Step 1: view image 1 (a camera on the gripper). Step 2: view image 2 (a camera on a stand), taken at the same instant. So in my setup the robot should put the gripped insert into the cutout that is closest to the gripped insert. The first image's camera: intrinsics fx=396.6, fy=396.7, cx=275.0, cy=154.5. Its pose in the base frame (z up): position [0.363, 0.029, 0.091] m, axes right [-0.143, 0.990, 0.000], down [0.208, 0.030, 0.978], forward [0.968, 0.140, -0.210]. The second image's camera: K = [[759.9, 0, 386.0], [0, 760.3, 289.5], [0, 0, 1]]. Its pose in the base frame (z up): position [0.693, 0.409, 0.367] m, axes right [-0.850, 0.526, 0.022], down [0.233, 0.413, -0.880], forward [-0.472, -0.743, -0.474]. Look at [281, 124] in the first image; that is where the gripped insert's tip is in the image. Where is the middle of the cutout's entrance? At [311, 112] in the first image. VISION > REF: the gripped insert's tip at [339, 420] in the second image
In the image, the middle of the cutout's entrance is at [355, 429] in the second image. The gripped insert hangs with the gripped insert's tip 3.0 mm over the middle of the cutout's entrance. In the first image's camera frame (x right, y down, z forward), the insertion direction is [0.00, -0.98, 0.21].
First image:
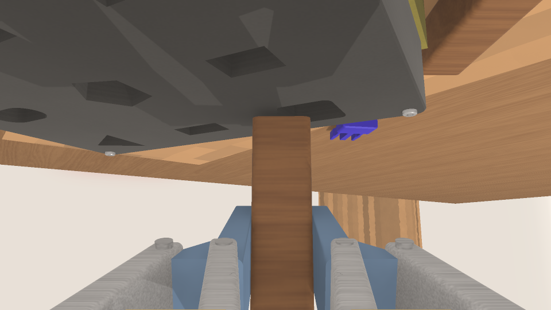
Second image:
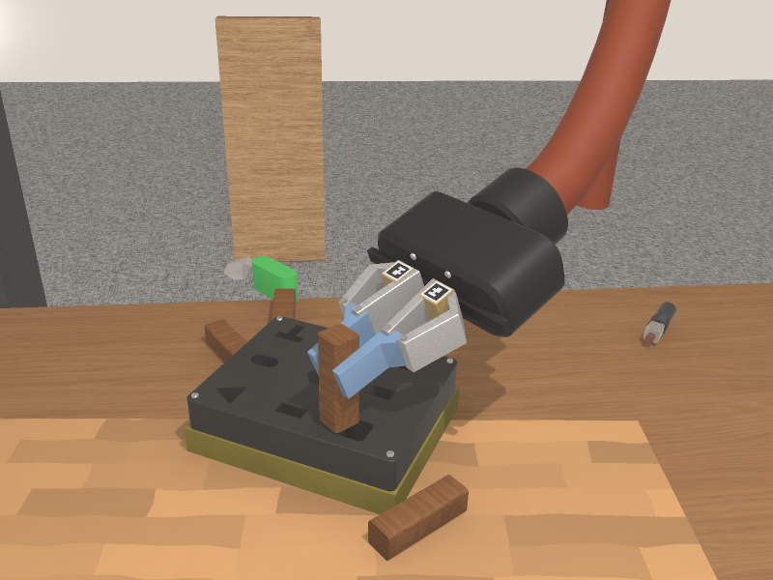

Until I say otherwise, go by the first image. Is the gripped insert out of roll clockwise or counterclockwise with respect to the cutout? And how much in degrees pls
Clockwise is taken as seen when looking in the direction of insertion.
26° clockwise

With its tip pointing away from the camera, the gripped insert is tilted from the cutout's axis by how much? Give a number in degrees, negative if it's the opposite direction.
0

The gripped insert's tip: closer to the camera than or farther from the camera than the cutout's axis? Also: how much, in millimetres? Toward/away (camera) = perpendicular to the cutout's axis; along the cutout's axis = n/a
4.3 mm farther

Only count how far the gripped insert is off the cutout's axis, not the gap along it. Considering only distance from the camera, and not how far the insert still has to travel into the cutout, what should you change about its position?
Move it closer to the camera
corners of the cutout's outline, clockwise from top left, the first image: [273, 108], [329, 99], [348, 116], [297, 123]
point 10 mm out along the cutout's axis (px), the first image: [312, 139]
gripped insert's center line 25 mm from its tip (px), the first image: [281, 192]
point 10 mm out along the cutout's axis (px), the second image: [355, 417]
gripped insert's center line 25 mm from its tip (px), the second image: [338, 389]
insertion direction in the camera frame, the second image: [-0.02, 0.88, 0.47]
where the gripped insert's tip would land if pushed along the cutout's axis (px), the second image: [339, 424]
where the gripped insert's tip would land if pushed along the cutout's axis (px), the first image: [281, 116]

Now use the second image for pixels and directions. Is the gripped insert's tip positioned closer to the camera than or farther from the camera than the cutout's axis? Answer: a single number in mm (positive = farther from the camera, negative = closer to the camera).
+5.6
